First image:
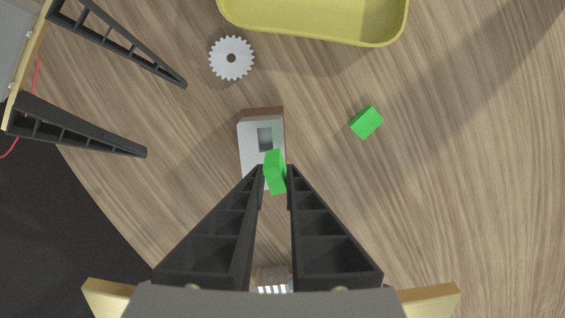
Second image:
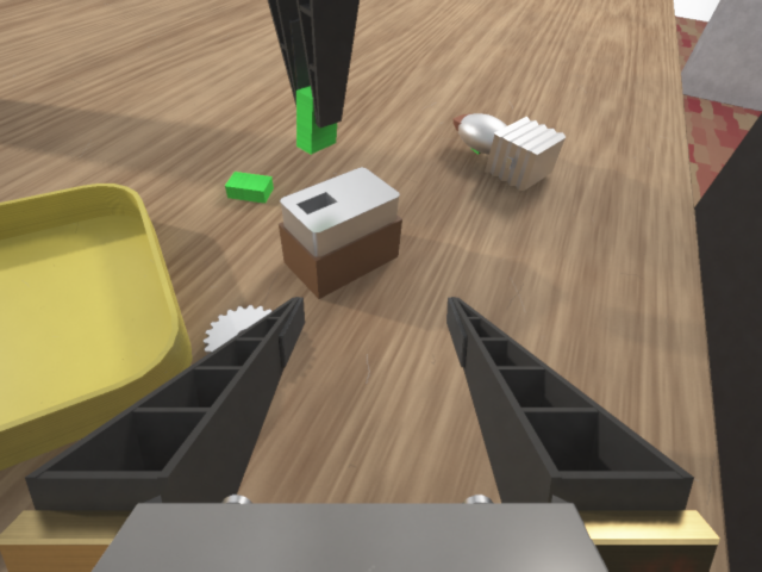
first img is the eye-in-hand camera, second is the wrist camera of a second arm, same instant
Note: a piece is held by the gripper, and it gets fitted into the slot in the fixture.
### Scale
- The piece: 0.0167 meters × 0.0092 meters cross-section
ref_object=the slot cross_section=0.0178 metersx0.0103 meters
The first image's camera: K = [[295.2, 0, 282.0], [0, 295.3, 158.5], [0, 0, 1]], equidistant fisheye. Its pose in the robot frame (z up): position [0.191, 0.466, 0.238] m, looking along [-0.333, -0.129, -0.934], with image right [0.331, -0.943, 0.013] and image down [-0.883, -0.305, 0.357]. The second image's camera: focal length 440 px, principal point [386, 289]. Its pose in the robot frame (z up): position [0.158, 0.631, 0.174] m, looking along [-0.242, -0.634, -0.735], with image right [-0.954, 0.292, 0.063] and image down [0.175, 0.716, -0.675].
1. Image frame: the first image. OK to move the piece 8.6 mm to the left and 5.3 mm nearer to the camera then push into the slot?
No. Swing the piece's back end 5 deg nearer to the camera, pivoting on its leading end. Twist it 12 deg clockwise, as seen from its back end. Then make that move, and slide it straight in.
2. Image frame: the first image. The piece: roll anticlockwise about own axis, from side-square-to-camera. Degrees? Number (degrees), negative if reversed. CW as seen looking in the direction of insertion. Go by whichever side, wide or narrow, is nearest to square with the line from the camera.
21
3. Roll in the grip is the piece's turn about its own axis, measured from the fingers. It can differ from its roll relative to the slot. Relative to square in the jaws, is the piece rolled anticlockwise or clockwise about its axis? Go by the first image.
anticlockwise
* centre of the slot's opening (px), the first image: [265, 139]
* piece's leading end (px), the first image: [276, 161]
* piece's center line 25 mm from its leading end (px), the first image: [274, 181]
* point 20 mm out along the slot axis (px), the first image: [263, 149]
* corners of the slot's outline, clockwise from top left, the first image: [256, 128], [271, 127], [273, 151], [258, 152]
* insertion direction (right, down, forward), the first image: [-0.01, -0.36, 0.93]
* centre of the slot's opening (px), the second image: [317, 202]
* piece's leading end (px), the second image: [316, 144]
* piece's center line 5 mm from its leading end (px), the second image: [316, 134]
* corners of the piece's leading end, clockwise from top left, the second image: [296, 146], [321, 135], [336, 143], [311, 154]
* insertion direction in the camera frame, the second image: [-0.06, 0.68, 0.73]
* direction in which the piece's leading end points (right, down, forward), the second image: [-0.15, 0.68, 0.71]
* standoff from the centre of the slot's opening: 25.3 mm
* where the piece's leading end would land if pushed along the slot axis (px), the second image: [319, 190]
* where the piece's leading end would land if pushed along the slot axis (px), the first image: [276, 148]
